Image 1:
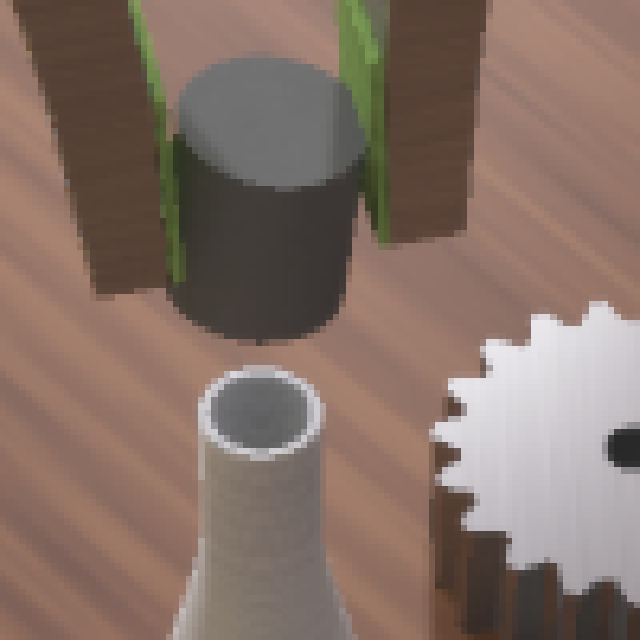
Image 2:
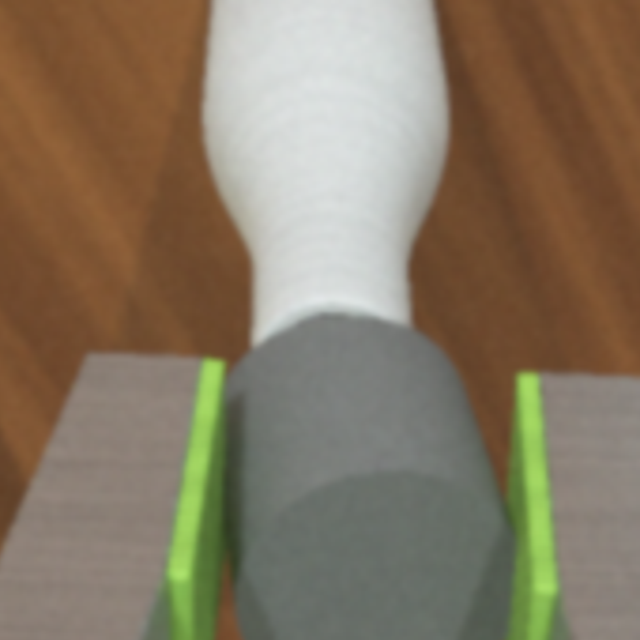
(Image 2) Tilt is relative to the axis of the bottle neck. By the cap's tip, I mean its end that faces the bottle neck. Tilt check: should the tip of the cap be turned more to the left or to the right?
right

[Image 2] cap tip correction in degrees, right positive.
6

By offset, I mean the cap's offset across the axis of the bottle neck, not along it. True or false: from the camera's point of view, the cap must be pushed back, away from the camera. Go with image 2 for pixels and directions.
True

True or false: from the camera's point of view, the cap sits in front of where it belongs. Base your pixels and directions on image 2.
True
